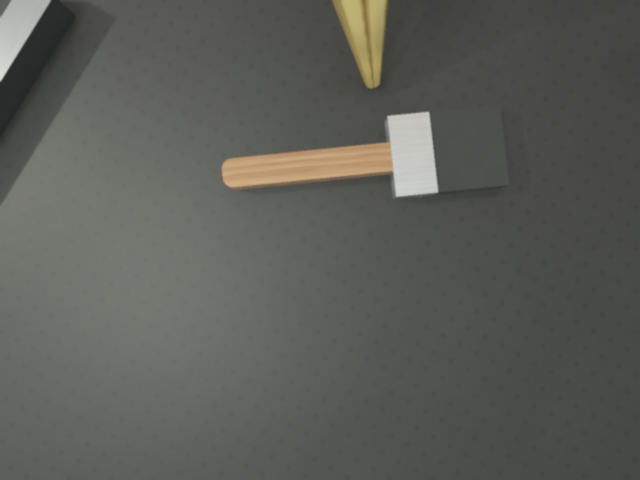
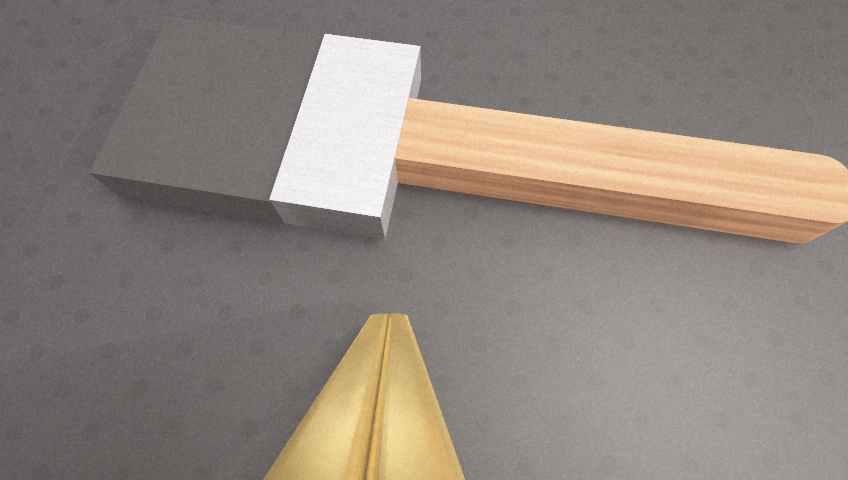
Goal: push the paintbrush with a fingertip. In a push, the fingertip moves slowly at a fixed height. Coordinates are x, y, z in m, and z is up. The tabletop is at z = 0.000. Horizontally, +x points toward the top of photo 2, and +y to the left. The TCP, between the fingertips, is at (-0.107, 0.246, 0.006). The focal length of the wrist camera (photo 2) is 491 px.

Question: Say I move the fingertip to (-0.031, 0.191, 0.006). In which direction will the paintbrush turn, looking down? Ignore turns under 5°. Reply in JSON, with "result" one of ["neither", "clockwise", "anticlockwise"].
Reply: {"result": "anticlockwise"}
